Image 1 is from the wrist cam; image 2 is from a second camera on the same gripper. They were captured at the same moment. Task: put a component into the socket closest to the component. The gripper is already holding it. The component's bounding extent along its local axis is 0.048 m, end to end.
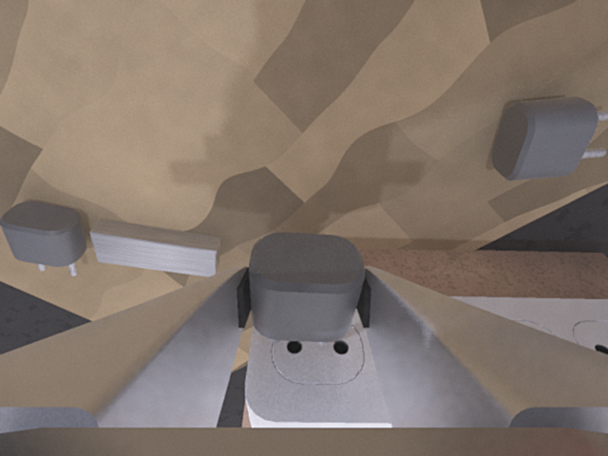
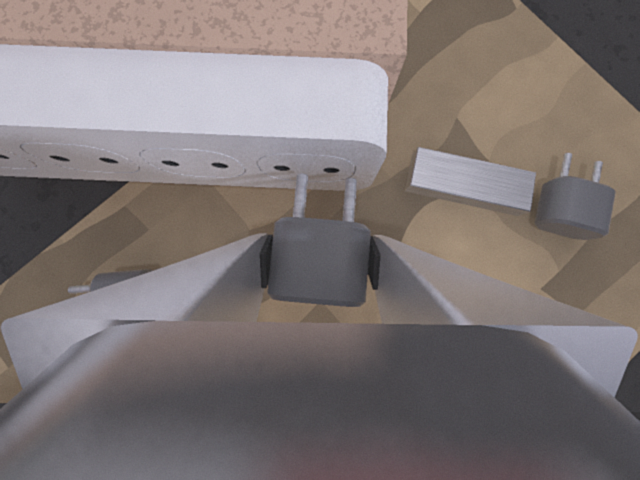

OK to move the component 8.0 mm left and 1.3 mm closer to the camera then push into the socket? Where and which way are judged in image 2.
No. Swing the component's back end 2° right, pivoting on its leading end. Then make that move, and push it straight in.
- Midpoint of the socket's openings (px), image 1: (317,346)
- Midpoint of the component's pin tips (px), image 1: (298,340)
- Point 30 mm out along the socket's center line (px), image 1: (322,301)
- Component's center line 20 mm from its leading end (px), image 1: (301,310)
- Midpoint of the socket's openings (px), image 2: (306,169)
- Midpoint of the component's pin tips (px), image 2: (327,177)
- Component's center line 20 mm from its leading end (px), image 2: (322,227)
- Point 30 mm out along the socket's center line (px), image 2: (302,246)
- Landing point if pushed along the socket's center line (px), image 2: (327,171)
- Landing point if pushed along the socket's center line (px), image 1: (298,343)
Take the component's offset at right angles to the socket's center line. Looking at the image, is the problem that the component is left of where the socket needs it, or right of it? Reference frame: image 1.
It's left of it.
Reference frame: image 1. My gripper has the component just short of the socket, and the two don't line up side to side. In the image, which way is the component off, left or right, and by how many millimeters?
Left, 8.1 mm
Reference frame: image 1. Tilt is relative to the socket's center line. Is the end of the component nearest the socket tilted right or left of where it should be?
left
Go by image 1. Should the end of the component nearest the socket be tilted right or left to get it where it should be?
right
